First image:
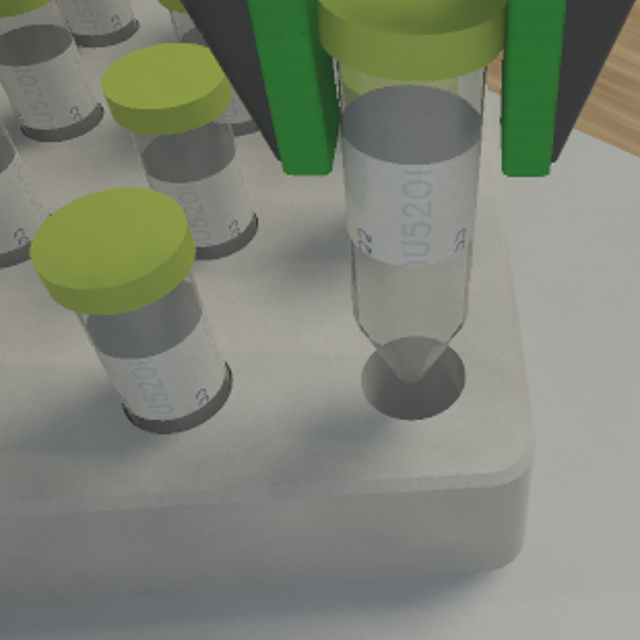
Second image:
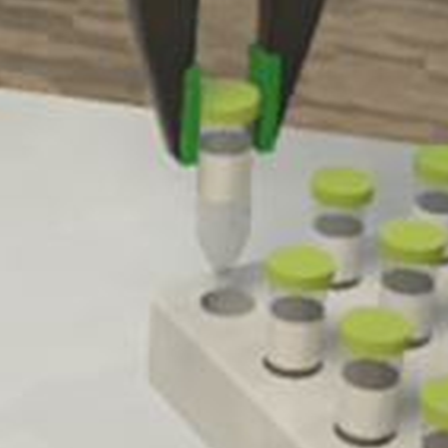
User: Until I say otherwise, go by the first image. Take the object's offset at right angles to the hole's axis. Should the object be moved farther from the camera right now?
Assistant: Yes
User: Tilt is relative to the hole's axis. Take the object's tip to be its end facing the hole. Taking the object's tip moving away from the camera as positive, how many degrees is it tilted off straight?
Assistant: -2°
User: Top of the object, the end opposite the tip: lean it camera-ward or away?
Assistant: Camera-ward
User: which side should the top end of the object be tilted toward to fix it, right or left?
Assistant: left
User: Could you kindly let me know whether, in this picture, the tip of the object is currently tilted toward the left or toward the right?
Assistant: The tip is tilted toward the left.
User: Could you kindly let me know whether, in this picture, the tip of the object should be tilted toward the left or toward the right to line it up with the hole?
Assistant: The tip should be tilted toward the right.
